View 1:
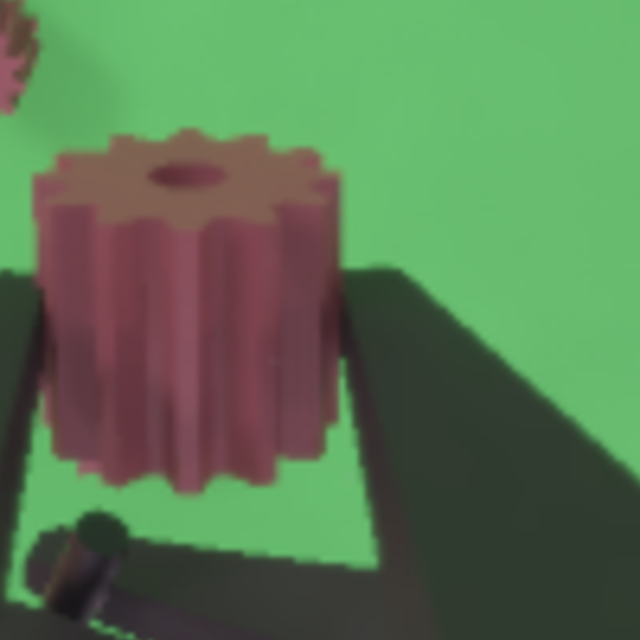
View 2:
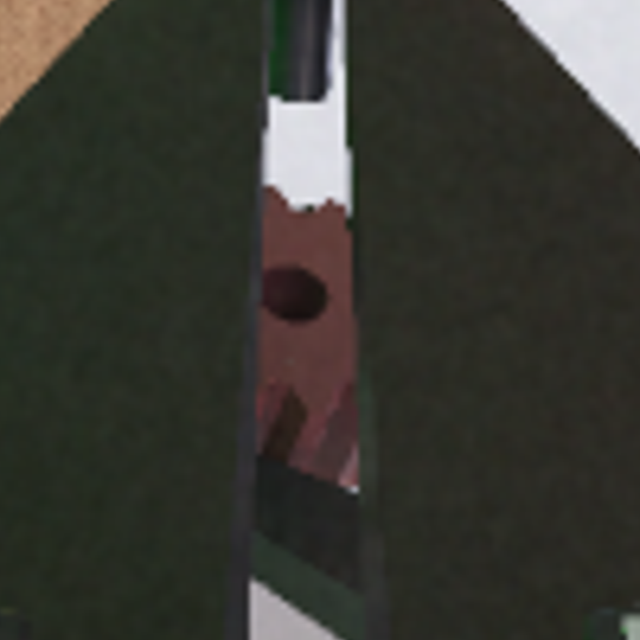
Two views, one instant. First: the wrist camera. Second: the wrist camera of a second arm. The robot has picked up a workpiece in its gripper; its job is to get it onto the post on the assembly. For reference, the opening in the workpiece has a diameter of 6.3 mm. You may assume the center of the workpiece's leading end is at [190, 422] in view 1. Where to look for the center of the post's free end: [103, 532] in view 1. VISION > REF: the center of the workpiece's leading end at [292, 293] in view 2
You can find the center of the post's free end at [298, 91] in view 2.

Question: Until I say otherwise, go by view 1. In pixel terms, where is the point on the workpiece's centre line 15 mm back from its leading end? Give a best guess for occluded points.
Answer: [188, 257]
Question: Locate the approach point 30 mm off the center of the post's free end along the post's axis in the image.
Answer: [207, 298]
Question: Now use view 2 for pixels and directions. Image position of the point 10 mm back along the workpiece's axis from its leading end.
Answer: [266, 359]
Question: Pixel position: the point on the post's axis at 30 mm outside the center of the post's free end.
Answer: [279, 396]
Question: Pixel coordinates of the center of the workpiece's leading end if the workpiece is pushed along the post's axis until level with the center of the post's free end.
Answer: [303, 104]
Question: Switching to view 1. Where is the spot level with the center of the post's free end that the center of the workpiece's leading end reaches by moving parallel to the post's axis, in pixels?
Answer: [130, 550]
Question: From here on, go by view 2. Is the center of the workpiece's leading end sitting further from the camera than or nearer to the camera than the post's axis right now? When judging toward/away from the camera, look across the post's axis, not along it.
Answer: nearer
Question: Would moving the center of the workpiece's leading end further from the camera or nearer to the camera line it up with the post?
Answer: further
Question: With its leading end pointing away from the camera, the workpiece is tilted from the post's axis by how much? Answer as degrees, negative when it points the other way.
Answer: -23
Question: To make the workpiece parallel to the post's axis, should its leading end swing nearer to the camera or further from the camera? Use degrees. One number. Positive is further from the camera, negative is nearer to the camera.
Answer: 23
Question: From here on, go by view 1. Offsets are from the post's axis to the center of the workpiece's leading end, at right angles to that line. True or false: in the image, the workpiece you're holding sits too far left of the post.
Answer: False
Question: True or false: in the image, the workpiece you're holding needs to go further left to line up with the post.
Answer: True
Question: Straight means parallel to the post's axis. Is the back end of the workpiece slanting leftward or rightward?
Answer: It slants leftward.
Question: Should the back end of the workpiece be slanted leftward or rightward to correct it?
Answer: It should be slanted rightward.
